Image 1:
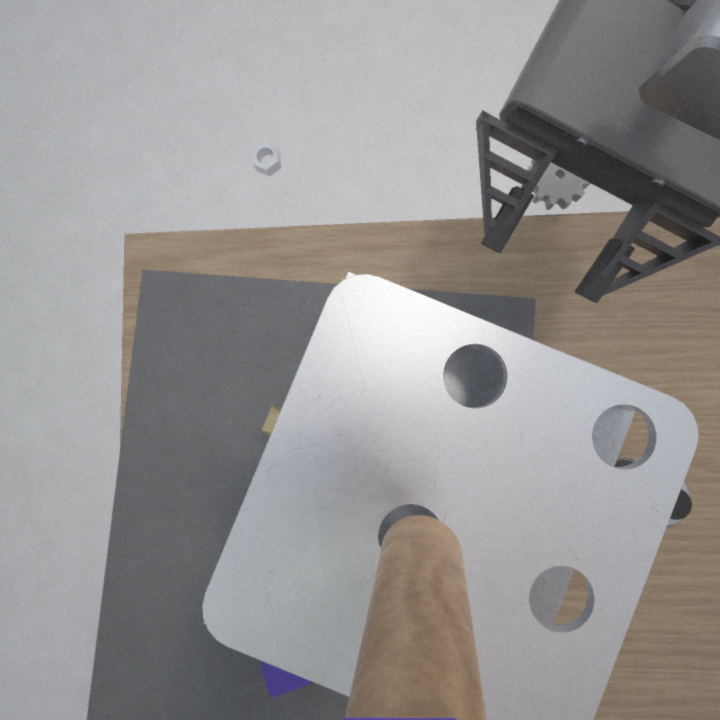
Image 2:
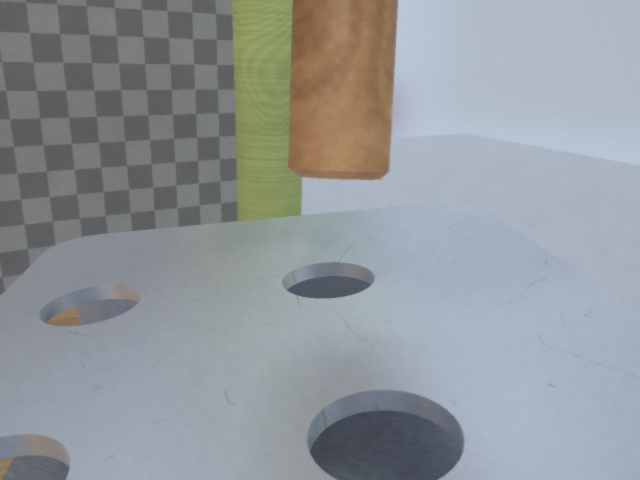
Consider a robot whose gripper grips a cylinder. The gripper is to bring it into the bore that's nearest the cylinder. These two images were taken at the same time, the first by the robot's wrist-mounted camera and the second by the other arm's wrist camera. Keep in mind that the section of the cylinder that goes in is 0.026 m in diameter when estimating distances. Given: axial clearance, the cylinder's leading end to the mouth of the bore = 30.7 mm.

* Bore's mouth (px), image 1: (410, 537)
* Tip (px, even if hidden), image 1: (421, 550)
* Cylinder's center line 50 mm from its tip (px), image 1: (417, 676)
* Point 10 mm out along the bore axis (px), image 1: (414, 547)
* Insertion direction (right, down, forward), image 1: [-0.01, 0.03, 1.00]
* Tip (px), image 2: (338, 177)
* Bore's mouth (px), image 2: (328, 279)
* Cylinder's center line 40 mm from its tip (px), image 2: (344, 14)
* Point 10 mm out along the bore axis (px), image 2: (326, 246)
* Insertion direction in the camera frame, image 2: [0.06, 0.94, 0.32]
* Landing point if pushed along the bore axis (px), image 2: (343, 287)
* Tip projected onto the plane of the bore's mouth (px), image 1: (409, 518)
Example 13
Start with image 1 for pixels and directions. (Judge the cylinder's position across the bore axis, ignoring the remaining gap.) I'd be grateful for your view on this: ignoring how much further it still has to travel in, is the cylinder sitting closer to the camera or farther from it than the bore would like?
closer
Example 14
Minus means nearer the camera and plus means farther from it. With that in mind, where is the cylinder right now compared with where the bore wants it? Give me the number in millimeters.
-7 mm
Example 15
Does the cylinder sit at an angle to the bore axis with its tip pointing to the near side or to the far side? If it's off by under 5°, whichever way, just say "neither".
neither
